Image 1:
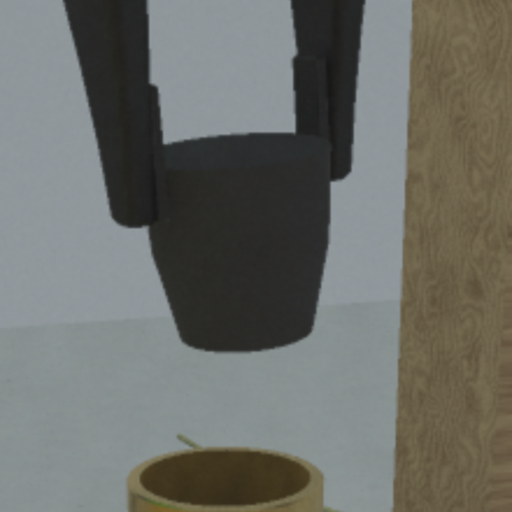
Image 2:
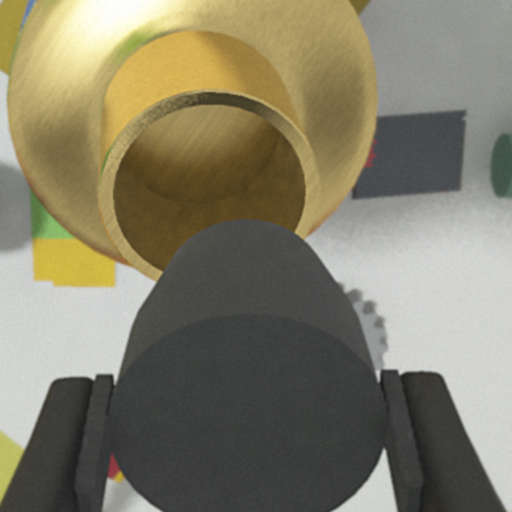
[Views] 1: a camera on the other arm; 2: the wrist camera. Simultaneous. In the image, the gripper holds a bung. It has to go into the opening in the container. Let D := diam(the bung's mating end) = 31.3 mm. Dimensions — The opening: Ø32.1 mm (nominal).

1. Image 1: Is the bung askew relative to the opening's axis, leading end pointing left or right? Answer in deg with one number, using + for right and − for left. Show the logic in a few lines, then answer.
Leading end at (246, 331)
30 mm back along its center line: (234, 162)
If it were straight, that would be at (246, 160)
The difference has a component of 11.8 px left
At about 5.84 px/mm, that's 11.8 / 5.84 = 2.0 mm
Its back end leans asin(2.0 / 30) = 4° that way, so its leading end points right
=> 4

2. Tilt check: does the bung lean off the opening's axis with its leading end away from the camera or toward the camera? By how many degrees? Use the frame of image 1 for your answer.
4 degrees away

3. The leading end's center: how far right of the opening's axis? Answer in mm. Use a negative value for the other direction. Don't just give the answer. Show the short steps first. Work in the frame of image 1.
Leading end at (246, 331), opening at (225, 476)
Gap along the axis ≈ 27.7 mm
Pushed straight in, it lands at (246, 476)
Its miss has a component of 21.6 px right
Scale that way ≈ 5.34 px/mm
Offset = 21.6 / 5.34 = 4.0 mm
=> 4.0

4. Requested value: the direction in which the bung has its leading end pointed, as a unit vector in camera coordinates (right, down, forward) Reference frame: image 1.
[0.07, 0.91, 0.42]

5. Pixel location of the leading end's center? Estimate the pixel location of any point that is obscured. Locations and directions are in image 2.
(245, 293)

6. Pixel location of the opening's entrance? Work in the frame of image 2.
(210, 197)

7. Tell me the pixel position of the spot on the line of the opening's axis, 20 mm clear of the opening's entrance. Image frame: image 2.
(220, 253)

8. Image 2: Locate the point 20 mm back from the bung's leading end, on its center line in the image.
(247, 373)

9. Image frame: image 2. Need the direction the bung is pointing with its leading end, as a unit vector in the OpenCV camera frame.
[-0.01, -0.53, 0.85]

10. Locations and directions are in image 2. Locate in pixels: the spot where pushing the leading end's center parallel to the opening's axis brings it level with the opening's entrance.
(228, 211)

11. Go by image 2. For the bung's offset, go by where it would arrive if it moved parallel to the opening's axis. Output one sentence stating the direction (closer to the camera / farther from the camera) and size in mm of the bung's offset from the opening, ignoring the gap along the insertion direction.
The bung is 3.1 mm farther from the camera.
